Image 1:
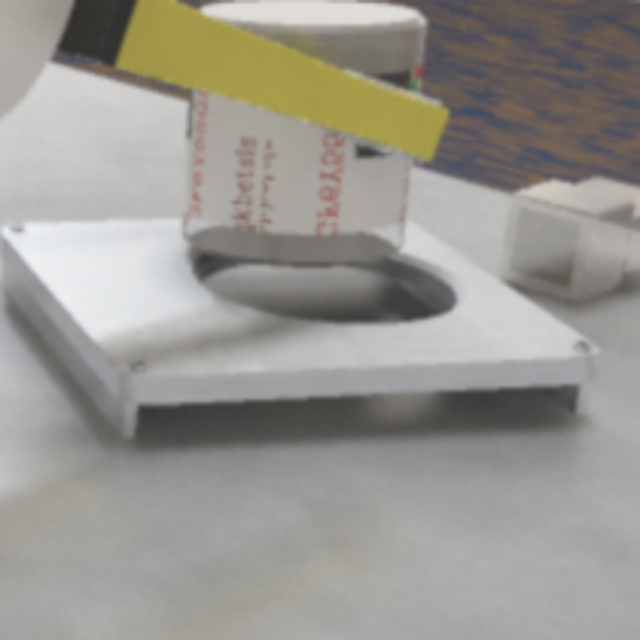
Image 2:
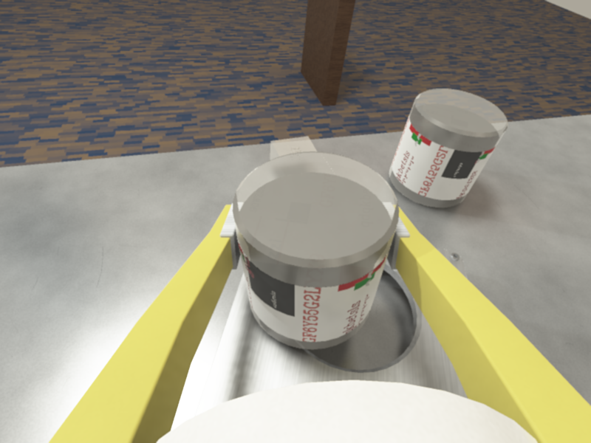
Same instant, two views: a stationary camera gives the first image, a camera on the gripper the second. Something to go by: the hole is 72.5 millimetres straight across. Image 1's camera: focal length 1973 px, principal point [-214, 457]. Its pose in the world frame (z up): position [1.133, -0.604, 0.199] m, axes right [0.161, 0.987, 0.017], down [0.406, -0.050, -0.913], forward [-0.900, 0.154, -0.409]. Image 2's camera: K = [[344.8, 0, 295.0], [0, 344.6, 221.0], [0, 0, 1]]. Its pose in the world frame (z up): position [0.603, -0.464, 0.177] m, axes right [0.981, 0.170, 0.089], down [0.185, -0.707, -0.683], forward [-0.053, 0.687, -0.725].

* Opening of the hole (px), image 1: [327, 278]
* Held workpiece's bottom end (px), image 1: [290, 243]
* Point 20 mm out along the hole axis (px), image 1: [336, 211]
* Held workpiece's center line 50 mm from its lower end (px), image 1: [304, 72]
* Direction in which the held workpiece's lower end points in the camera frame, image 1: [0.01, 0.94, 0.33]
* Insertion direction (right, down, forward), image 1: [-0.02, 0.91, 0.41]
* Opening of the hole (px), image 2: [350, 299]
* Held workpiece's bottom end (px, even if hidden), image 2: [310, 291]
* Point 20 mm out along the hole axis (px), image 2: [358, 278]
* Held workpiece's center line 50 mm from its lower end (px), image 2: [313, 227]
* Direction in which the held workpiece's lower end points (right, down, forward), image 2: [0.00, 0.69, 0.73]
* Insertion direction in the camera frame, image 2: [-0.09, 0.68, 0.73]
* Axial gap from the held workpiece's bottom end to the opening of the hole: 3 mm
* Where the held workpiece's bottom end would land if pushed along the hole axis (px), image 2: [309, 294]
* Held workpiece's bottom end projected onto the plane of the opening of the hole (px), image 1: [289, 254]

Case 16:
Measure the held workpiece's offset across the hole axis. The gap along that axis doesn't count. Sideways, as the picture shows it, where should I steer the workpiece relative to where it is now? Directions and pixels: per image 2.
Further right

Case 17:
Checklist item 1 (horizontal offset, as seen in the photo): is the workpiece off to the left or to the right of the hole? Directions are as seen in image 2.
Left

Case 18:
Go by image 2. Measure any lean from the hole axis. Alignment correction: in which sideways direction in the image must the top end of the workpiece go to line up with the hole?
Right

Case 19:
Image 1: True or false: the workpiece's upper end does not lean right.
true

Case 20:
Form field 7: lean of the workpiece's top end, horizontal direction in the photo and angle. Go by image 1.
Left, 2.8°
